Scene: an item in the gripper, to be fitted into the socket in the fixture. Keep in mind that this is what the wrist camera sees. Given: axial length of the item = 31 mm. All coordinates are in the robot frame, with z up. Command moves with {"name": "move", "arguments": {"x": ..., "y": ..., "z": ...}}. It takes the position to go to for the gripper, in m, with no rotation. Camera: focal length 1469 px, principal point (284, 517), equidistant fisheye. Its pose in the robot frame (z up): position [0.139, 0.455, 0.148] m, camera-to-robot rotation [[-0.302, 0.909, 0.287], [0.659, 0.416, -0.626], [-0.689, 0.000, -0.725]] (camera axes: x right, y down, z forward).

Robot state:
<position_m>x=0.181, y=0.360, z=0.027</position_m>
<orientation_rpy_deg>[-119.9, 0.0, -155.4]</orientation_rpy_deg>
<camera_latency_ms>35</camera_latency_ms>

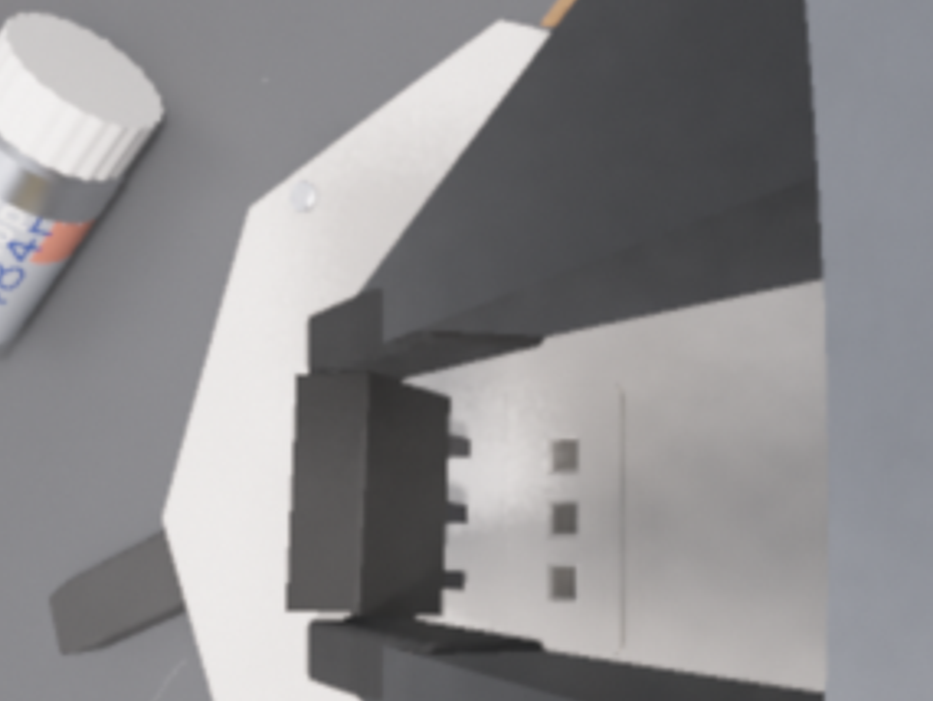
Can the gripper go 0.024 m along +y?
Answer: {"name": "move", "arguments": {"x": 0.181, "y": 0.384, "z": 0.027}}
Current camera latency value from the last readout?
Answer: 35 ms
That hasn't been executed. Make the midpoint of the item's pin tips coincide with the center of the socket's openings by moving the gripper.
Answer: {"name": "move", "arguments": {"x": 0.179, "y": 0.366, "z": 0.014}}
